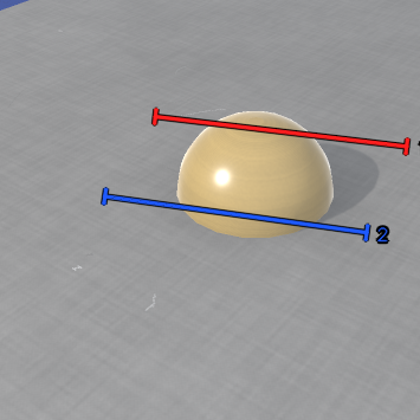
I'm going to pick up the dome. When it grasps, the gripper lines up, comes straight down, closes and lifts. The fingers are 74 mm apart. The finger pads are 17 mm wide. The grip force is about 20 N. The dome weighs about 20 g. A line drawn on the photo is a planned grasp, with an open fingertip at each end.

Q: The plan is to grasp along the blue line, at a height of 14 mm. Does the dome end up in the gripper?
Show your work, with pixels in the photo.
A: Open fingertips: (104, 196) and (366, 232)
Way in: clear.
Between the pads: nothing. They close 4 mm to the side of it.
Answer: No.
